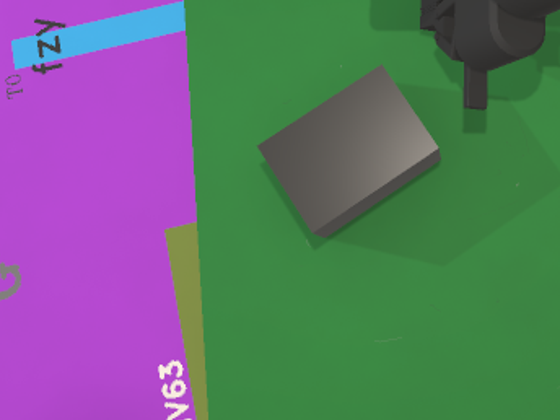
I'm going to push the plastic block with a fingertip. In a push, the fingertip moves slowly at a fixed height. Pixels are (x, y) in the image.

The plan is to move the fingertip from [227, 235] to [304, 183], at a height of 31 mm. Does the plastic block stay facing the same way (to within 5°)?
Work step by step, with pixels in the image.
In the image, it goes mostly right.
The center of mass is at [352, 153].
The push's line passes through the center of mass.
Pushing right, through the center of mass, slides it with almost no turn.
Answer: Yes
